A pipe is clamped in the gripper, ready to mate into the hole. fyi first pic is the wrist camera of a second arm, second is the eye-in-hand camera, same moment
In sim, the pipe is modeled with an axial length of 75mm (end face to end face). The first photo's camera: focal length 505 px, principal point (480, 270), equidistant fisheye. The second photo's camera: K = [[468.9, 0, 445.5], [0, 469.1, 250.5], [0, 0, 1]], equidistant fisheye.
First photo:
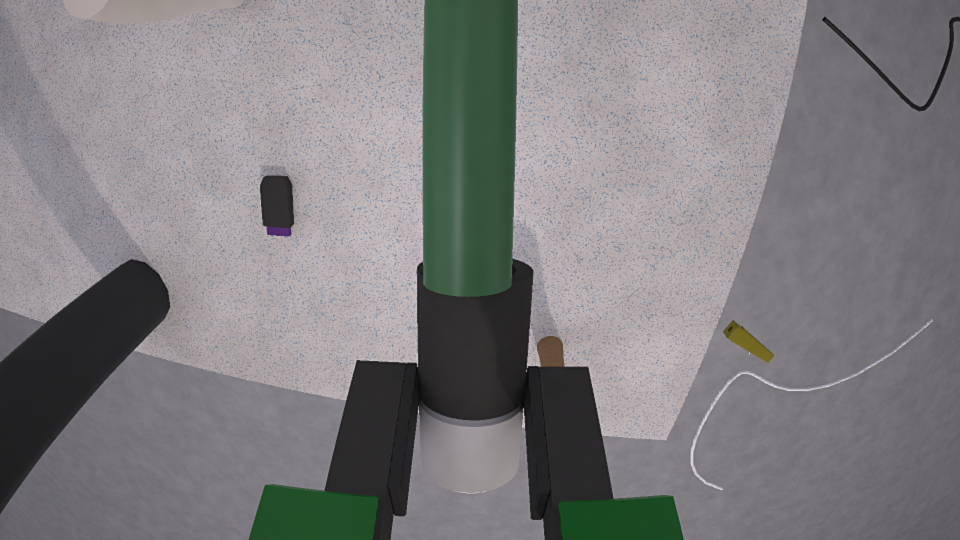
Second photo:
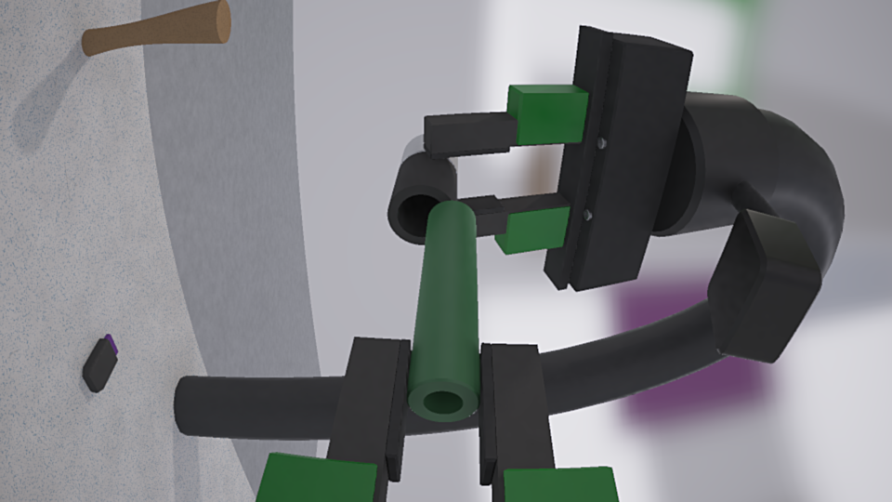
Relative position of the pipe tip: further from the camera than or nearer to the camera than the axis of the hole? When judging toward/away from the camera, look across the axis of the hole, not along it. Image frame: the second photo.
further
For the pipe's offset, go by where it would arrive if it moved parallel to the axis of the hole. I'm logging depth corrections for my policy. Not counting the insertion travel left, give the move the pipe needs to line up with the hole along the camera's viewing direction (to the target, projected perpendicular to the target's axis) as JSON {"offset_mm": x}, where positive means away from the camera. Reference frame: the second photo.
{"offset_mm": -0.7}
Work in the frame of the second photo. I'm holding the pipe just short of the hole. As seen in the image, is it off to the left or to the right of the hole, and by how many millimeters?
To the right, 10.4 mm
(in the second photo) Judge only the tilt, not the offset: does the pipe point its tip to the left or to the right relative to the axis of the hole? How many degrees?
0 degrees
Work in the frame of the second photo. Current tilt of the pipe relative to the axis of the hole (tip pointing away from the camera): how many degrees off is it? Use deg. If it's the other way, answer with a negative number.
-1
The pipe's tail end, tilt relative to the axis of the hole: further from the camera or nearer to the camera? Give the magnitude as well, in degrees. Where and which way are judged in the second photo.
further, 1 degree
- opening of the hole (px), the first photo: (475, 268)
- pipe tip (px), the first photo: (467, 282)
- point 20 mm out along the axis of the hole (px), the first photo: (478, 170)
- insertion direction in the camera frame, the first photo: [-0.03, 0.96, 0.28]
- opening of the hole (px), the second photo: (421, 216)
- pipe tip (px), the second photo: (451, 221)
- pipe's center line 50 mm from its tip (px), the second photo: (447, 324)
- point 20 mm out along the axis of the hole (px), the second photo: (417, 249)
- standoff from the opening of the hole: 0.3 mm
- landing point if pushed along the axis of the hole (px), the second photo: (451, 220)
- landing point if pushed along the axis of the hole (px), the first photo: (467, 283)
